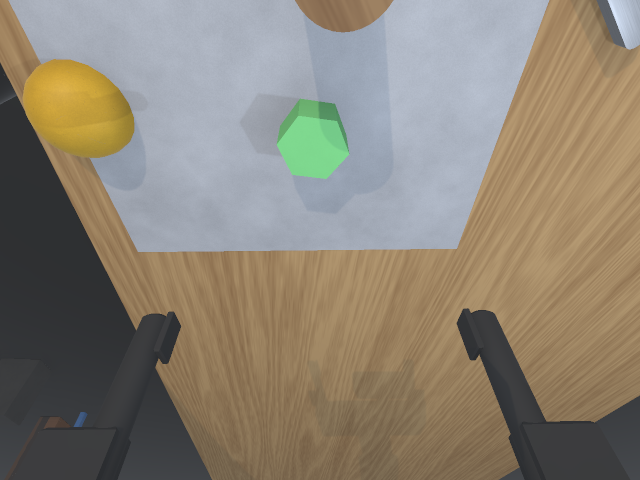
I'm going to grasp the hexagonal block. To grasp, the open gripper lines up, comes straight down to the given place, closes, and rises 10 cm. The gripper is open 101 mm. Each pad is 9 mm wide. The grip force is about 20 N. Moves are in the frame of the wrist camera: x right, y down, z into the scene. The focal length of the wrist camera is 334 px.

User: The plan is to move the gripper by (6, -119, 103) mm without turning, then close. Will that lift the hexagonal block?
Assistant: No.

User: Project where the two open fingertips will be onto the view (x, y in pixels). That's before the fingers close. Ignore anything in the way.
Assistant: (252, 104) and (403, 102)
